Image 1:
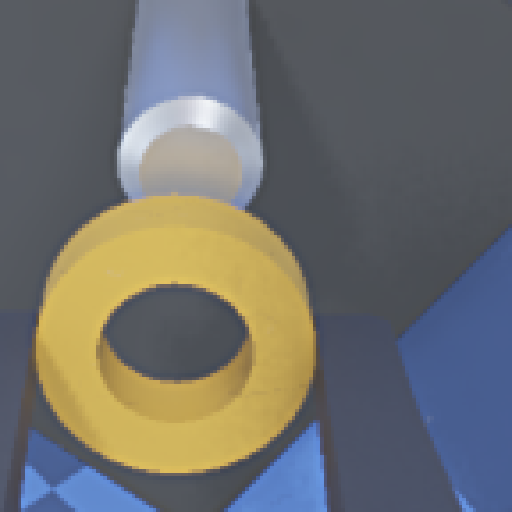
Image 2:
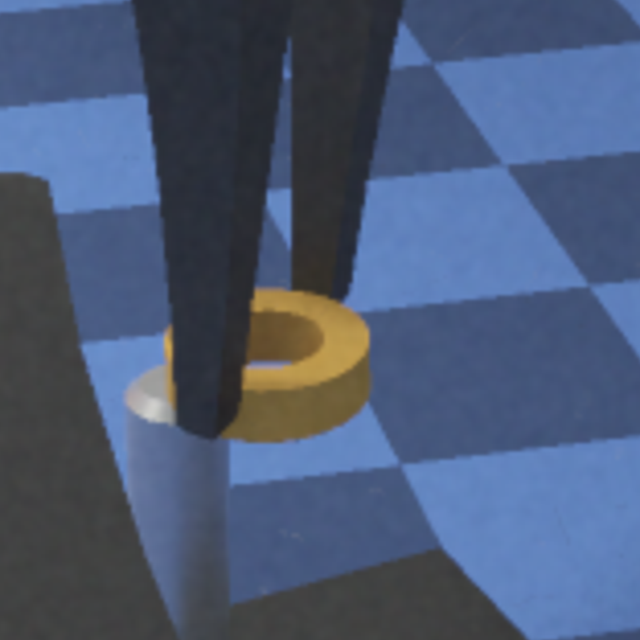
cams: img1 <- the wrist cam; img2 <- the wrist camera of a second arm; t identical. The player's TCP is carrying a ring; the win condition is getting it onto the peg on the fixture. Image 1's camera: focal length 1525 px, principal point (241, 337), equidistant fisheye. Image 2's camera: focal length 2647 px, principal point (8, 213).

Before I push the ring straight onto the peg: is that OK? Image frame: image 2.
Not yet. Shift the ring 11 mm left and 7 mm to the far side. Then guide it straight on.
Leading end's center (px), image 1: (175, 317)
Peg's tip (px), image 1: (190, 173)
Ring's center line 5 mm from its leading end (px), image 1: (175, 342)
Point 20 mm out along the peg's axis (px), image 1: (189, 272)
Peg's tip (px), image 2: (177, 382)
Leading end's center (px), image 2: (268, 390)
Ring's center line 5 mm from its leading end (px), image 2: (267, 355)
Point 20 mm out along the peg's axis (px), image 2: (174, 245)
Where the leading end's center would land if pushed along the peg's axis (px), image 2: (268, 412)
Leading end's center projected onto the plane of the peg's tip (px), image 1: (176, 301)

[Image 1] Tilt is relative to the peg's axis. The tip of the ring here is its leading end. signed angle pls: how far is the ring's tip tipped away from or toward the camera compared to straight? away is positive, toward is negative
+2.1°

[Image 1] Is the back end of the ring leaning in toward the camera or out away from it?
toward

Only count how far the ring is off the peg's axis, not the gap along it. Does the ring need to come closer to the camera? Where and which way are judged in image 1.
Yes.

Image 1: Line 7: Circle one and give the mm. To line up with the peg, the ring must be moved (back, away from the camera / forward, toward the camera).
Forward, toward the camera, 13 mm
